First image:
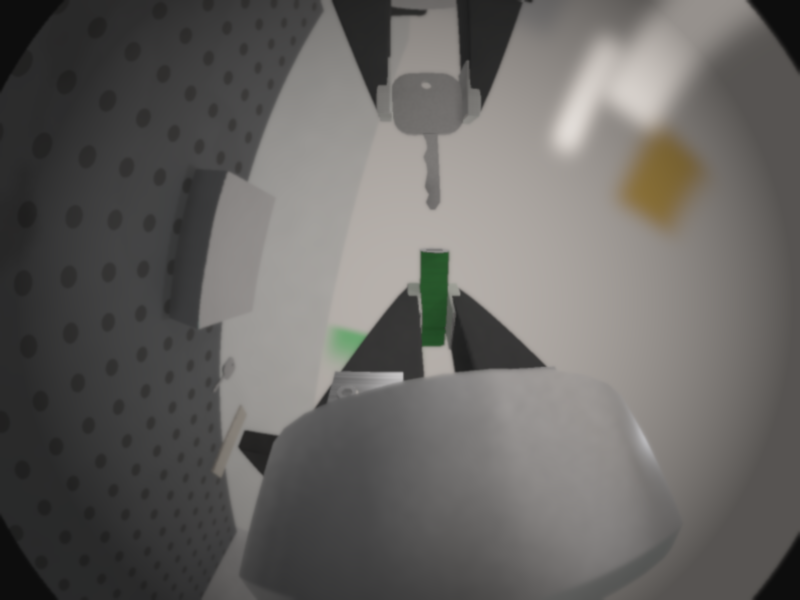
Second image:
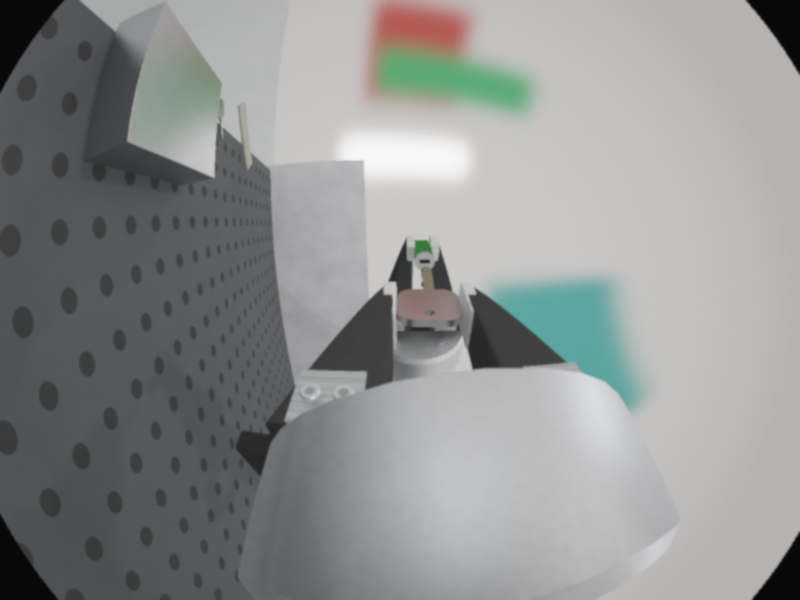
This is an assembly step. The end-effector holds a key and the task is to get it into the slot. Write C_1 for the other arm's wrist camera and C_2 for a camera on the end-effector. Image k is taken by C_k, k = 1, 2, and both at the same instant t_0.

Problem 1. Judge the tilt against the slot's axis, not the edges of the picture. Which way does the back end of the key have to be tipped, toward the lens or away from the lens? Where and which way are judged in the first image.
Away from the lens

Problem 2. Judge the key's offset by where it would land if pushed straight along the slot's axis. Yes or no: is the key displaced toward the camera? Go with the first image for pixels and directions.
No

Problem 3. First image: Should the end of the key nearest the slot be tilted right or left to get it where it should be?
left

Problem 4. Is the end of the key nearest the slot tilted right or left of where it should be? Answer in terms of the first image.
right

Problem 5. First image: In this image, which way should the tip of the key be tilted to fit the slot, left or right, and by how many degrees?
Left, 3 degrees

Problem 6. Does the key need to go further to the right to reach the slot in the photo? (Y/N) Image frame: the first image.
Y

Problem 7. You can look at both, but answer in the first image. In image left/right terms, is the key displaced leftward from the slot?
Yes
